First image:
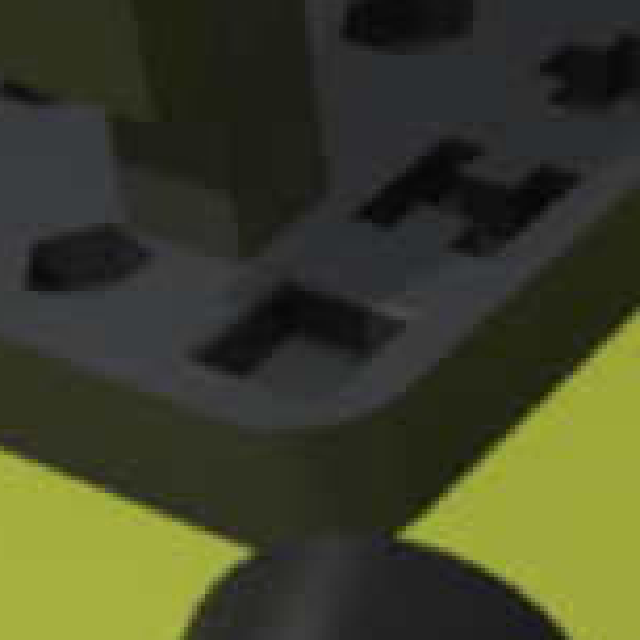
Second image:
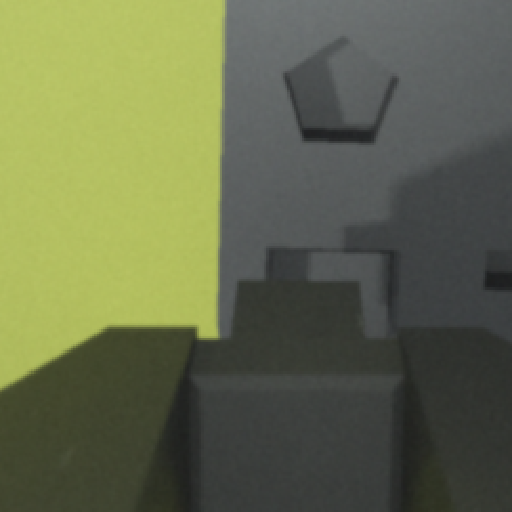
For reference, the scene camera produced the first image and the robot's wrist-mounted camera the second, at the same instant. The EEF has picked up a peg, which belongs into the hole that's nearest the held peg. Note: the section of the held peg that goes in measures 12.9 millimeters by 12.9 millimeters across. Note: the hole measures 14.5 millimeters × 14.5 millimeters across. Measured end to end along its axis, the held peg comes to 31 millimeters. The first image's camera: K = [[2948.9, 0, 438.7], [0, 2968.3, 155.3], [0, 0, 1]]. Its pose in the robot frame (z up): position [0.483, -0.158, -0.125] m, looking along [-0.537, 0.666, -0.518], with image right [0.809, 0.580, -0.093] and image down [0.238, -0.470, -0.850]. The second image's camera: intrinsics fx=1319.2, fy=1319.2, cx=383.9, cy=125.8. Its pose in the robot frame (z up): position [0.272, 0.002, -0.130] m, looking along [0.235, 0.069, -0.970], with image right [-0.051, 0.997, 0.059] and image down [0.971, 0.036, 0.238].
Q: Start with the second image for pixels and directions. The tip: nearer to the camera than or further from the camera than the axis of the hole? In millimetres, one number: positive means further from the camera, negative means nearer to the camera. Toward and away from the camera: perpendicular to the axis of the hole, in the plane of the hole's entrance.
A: -3.1
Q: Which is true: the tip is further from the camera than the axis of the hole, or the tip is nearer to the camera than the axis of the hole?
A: nearer
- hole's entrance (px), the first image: (301, 335)
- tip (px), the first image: (229, 211)
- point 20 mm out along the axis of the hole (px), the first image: (274, 148)
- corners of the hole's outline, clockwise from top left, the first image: (190, 354), (288, 275), (411, 316), (315, 400)
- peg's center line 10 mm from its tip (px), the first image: (214, 113)
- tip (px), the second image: (298, 337)
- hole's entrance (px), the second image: (331, 311)
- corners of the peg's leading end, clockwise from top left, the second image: (237, 280), (359, 280), (356, 392), (237, 392)
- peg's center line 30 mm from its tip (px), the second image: (296, 474)
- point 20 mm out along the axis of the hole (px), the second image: (334, 382)
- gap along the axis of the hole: 14.9 mm
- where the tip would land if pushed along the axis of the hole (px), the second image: (298, 287)
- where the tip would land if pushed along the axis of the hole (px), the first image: (250, 349)
